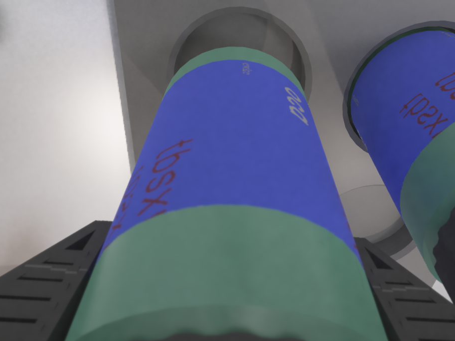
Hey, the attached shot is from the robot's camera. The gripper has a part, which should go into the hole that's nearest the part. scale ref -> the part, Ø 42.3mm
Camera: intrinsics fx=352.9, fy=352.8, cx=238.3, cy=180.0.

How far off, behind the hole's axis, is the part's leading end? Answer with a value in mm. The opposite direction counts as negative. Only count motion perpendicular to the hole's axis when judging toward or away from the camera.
3.1
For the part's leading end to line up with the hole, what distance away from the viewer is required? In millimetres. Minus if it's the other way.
-3.1
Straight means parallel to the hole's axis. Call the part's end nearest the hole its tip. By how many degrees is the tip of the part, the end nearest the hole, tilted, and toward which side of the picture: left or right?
2.5° to the left
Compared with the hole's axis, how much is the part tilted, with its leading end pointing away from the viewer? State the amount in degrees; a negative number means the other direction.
-3.0
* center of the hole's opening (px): (238, 86)
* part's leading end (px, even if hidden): (234, 116)
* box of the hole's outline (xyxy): [172, 14, 306, 144]
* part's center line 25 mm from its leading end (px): (233, 166)
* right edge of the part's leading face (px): (298, 123)
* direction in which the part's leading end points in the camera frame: [0.00, -0.62, 0.79]
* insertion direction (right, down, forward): [0.04, -0.57, 0.82]
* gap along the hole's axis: 17.5 mm
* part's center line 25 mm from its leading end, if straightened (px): (229, 161)
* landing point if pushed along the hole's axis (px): (237, 95)
